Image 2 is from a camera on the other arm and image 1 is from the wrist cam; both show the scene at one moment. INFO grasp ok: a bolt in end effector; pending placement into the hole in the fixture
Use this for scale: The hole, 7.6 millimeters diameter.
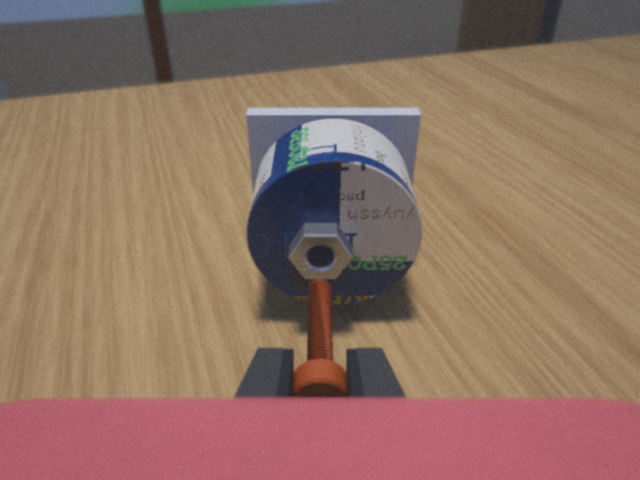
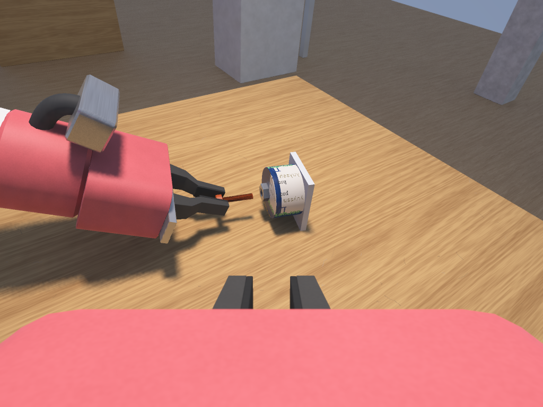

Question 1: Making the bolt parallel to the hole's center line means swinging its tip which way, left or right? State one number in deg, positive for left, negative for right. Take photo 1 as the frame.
0
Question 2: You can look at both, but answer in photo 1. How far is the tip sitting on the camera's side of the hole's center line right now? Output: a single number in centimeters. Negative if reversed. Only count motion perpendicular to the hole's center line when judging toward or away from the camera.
-0.3
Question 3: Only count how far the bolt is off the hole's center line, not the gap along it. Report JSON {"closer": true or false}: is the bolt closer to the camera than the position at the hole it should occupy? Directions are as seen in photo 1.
{"closer": false}
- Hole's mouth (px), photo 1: (320, 258)
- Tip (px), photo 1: (319, 287)
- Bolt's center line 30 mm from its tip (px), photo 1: (319, 380)
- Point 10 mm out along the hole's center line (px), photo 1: (320, 282)
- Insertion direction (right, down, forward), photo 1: [0.00, -0.58, 0.82]
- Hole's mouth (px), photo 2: (261, 192)
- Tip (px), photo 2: (252, 196)
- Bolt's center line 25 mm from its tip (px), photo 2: (226, 199)
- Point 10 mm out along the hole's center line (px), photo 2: (251, 194)
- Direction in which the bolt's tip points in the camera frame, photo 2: [0.96, -0.14, 0.25]
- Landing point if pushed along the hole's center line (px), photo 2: (261, 194)
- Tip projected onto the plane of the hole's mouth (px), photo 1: (319, 267)
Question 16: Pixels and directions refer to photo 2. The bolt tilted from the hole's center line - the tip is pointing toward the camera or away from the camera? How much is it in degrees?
0°
